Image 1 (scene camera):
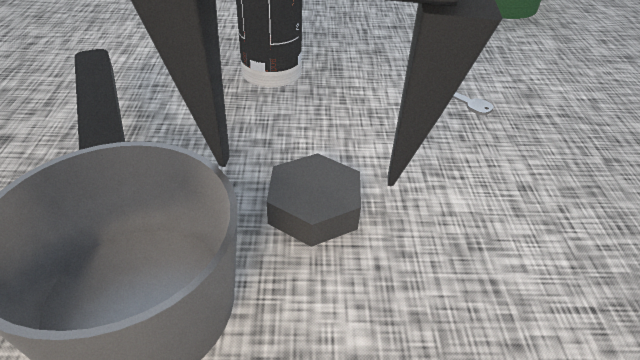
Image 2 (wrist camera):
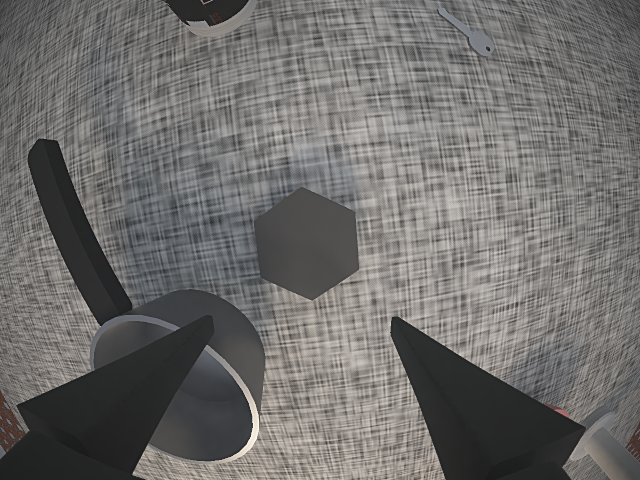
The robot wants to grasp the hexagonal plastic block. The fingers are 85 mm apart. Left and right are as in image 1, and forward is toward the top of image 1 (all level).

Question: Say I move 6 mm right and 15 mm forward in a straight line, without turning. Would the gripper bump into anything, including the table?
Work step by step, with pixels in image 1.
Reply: Path of the gripper's tip: (306, 171) to (318, 154)
Height above the table: 59 mm to 59 mm
Nothing is in the way.
Answer: No.
